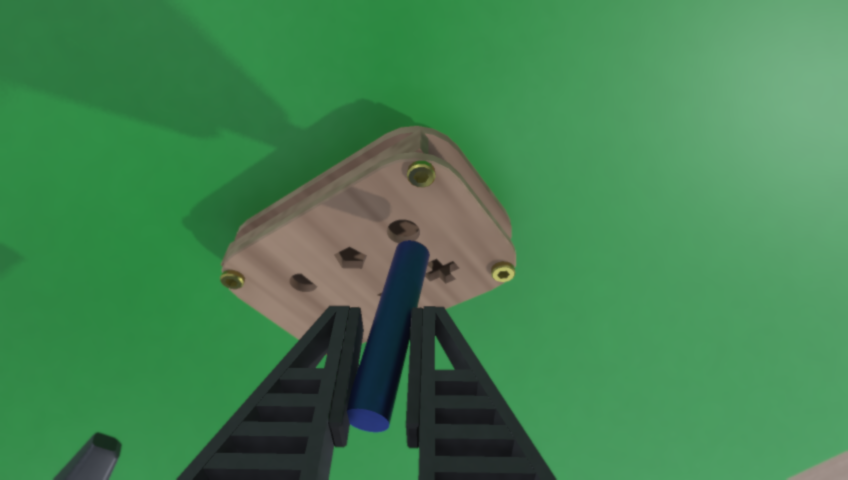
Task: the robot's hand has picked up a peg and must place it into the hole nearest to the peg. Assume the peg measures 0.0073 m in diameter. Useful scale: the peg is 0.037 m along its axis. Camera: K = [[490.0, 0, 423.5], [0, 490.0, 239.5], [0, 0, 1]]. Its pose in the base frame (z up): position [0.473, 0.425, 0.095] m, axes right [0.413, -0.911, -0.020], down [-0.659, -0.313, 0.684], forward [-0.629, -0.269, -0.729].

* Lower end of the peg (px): [412, 253]
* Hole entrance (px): [403, 232]
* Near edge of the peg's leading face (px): [413, 240]
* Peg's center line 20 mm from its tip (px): [391, 330]
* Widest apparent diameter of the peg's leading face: 35 px
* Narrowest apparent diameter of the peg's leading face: 24 px
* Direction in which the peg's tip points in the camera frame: [0.17, -0.68, 0.72]
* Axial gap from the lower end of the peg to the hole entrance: 9 mm
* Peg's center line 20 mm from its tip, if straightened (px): [408, 331]
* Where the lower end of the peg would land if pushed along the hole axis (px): [414, 223]
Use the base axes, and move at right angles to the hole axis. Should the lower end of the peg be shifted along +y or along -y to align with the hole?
+y
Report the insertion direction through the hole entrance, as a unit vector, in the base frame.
[0.00, 0.00, -1.00]
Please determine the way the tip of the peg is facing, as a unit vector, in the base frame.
[0.07, -0.14, -0.99]
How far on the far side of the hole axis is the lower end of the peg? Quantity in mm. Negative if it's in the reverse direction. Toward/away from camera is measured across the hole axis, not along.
-3
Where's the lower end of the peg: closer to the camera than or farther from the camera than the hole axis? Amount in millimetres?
3 mm closer
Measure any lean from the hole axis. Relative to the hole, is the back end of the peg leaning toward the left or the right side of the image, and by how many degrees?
Toward the left side, 9 degrees
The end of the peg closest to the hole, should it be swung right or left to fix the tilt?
It should be swung left.
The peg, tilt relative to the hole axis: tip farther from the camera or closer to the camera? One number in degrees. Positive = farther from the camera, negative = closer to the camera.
-1
